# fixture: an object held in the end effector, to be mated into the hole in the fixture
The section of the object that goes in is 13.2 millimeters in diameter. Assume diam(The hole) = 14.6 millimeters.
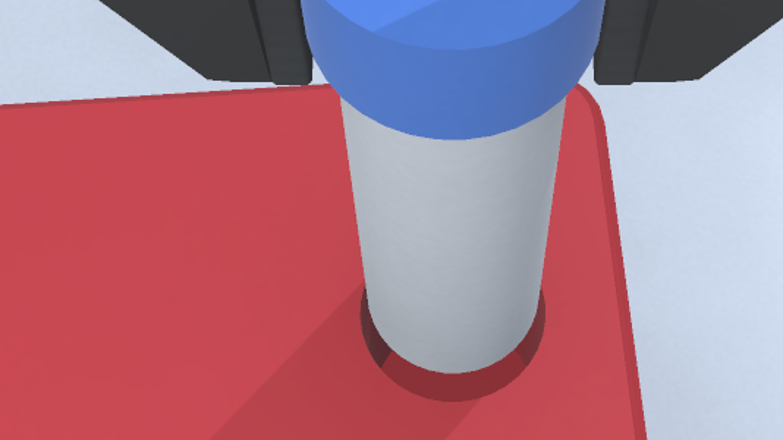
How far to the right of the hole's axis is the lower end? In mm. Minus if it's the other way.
0.0
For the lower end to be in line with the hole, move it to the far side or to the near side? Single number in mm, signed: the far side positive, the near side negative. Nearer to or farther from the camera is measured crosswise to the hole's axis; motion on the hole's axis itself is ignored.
-0.6
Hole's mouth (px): [452, 310]
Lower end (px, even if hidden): [453, 294]
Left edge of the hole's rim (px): [360, 311]
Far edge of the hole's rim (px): [451, 224]
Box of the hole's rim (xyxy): [360, 225, 545, 401]
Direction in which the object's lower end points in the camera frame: [0.00, 0.50, 0.87]
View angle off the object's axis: 21°
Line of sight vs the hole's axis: 20°
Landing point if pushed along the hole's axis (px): [453, 304]
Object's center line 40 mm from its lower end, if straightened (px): [449, 34]
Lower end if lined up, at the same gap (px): [452, 301]
